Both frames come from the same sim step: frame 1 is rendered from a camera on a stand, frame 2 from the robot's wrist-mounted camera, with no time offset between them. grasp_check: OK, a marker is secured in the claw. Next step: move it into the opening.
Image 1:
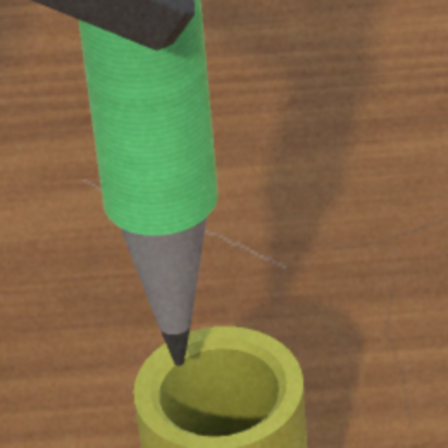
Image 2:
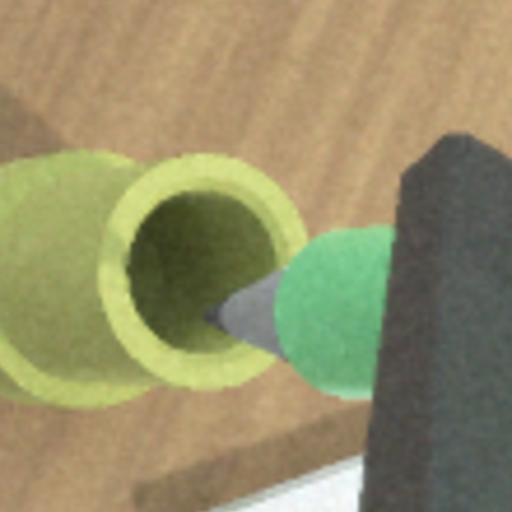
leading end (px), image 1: [179, 362]
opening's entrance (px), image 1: [218, 385]
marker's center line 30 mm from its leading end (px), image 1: [153, 137]
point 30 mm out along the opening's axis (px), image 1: [197, 166]
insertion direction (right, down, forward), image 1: [0.05, 0.81, 0.58]
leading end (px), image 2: [209, 316]
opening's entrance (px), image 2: [207, 271]
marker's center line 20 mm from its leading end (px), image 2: [333, 313]
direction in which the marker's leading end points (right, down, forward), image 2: [-0.38, 0.04, 0.93]
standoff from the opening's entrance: 4.0 mm
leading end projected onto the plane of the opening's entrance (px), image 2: [188, 316]
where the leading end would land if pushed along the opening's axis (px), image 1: [182, 389]
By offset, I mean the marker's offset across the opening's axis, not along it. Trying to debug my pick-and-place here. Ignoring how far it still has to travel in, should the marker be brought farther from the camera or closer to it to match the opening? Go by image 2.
Farther
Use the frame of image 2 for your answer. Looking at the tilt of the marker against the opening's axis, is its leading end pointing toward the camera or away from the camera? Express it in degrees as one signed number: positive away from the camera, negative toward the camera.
0
